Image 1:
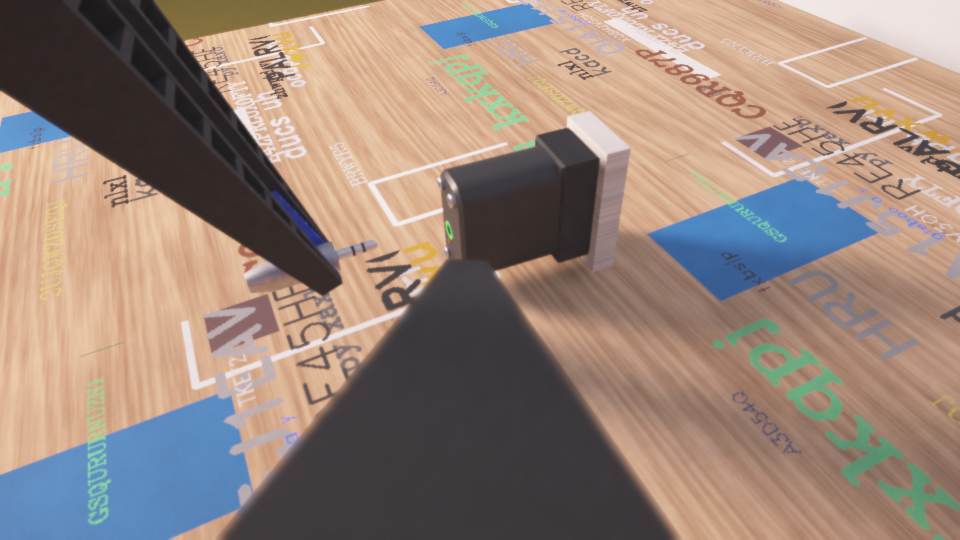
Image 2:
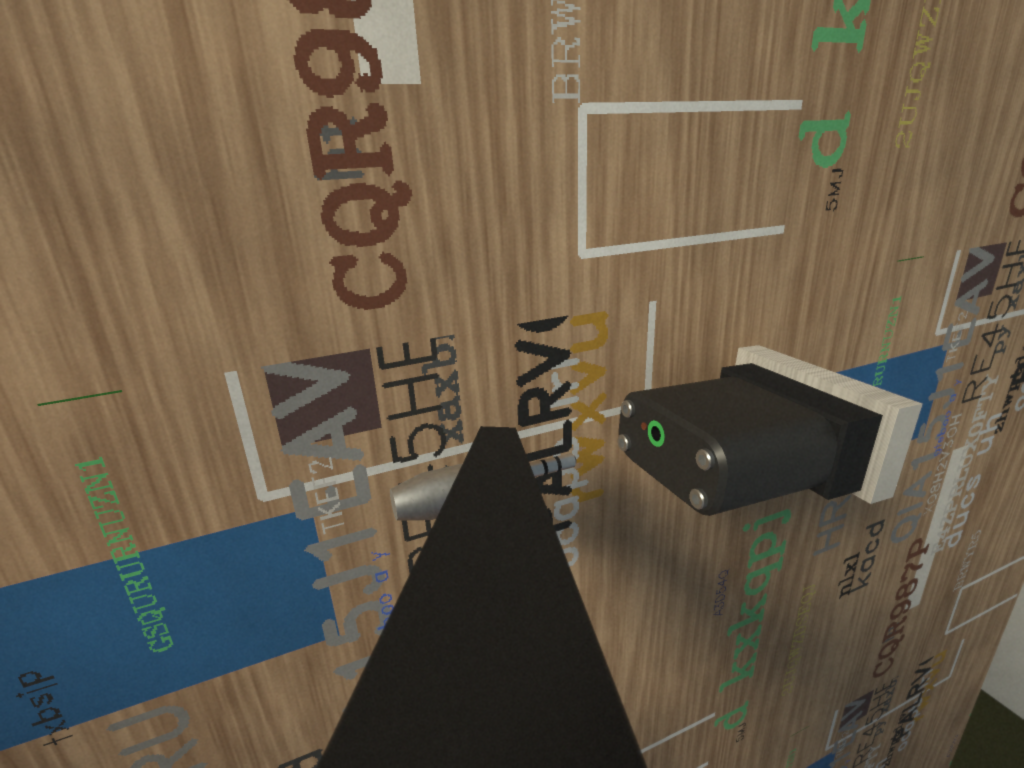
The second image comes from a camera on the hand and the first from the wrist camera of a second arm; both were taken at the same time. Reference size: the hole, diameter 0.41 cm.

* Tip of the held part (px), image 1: (376, 243)
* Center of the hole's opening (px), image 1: (449, 230)
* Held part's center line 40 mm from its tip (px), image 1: (256, 280)
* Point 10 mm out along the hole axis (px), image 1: (422, 237)
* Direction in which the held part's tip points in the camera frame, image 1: [0.91, -0.31, 0.28]
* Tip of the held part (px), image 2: (573, 459)
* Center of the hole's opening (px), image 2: (655, 433)
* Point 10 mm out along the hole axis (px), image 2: (623, 439)
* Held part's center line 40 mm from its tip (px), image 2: (407, 501)
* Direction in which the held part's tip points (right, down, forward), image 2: [0.92, -0.17, 0.36]
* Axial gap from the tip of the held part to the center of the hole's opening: 0.0262 m
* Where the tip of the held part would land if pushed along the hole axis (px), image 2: (663, 441)
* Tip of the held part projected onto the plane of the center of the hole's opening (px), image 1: (449, 223)
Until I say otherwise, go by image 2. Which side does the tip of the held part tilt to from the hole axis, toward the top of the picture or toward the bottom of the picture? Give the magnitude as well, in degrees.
Up, 2.4 degrees
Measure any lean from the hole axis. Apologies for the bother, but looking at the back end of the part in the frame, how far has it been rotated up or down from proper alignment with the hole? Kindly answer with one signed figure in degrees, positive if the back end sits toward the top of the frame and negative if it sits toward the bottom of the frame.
-2.4°
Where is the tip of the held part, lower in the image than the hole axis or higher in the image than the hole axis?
Lower
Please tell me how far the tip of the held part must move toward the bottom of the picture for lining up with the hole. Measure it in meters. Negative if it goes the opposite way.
-0.0024
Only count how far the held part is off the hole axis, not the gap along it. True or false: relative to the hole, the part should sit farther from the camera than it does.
True
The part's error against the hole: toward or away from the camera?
Toward
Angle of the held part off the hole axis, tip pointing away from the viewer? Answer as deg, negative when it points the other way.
-1.4
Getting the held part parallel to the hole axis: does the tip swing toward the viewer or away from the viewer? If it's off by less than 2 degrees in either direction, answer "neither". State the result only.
neither
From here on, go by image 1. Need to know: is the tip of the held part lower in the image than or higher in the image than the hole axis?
Higher
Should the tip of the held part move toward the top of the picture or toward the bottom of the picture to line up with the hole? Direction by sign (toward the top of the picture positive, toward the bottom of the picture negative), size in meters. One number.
-0.0022
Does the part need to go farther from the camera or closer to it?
Farther from the camera, by 2.7 mm.
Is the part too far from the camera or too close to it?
Too close to the camera, by 2.7 mm.
